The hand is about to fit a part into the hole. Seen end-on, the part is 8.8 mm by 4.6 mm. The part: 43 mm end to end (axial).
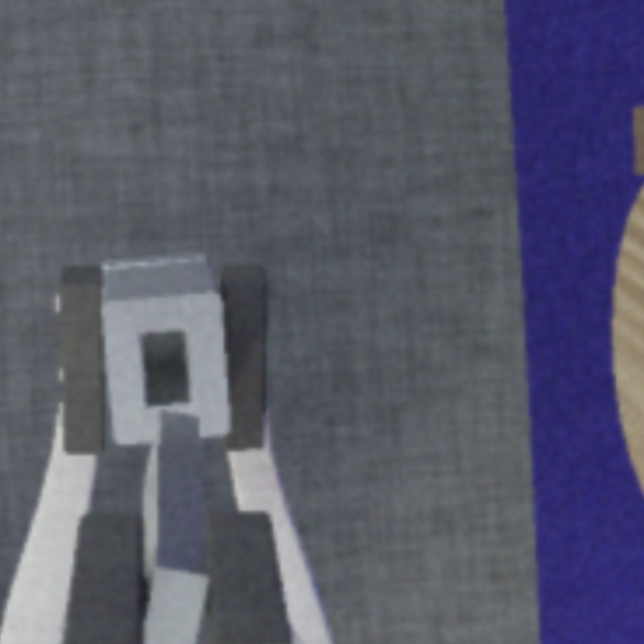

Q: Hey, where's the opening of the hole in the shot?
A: [166, 369]
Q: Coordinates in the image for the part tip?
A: [171, 448]
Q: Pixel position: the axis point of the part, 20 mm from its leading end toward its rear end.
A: [172, 516]
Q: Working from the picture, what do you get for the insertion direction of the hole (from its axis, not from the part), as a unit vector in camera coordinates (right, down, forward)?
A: [-0.19, -0.39, 0.90]
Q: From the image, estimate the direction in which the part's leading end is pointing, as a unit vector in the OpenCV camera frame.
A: [-0.14, -0.37, 0.92]
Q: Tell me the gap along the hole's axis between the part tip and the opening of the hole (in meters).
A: 0.026
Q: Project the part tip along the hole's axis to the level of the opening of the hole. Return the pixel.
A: [161, 376]
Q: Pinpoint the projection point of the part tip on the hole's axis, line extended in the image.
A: [177, 441]
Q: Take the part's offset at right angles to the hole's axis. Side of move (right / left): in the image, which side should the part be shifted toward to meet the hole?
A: Right
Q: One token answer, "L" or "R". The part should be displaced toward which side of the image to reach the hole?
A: R
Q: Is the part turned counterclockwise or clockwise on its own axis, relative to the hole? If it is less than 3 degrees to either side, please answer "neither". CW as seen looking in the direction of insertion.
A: clockwise
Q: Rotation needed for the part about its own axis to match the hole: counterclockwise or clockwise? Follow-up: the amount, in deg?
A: 16 degrees counterclockwise
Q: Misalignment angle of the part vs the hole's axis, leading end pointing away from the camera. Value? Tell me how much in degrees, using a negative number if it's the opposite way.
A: 2
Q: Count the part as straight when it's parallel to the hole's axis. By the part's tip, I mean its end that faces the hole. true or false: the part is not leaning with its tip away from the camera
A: false
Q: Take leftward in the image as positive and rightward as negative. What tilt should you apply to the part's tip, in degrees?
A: 3°
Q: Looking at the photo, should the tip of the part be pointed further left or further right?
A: It should be pointed further left.
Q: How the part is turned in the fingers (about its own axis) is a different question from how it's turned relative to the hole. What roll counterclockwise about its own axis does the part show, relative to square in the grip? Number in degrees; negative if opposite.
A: -12
